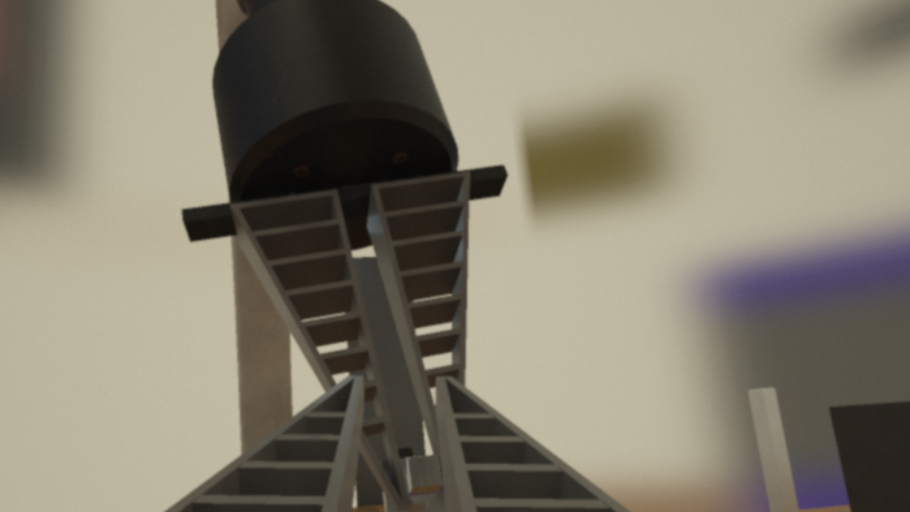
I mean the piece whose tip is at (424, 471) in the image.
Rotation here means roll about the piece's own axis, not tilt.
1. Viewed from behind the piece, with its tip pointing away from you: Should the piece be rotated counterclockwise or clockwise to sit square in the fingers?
clockwise

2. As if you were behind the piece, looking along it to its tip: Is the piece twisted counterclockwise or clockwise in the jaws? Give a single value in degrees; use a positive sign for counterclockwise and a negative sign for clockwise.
6.7
